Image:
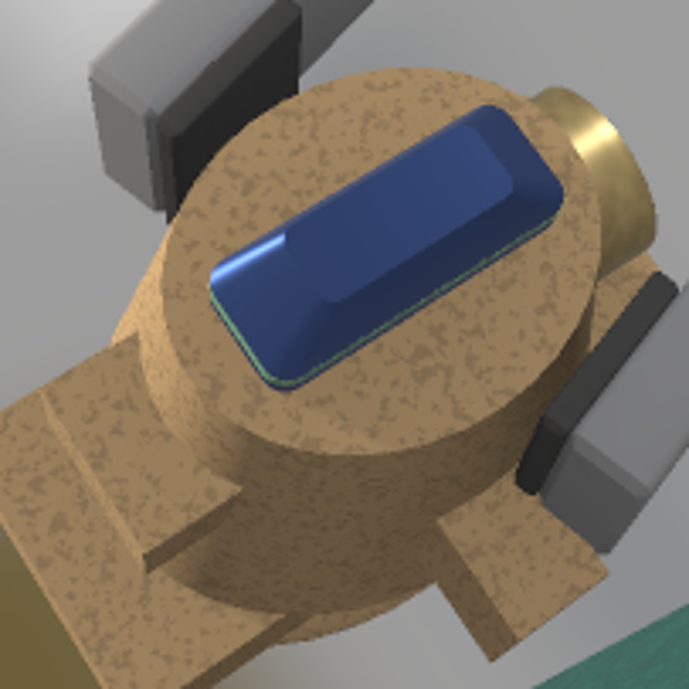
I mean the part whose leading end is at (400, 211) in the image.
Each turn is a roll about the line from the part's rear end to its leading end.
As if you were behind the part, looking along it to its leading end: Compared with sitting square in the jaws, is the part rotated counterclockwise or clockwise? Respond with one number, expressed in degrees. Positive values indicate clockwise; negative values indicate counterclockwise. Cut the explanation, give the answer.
-16
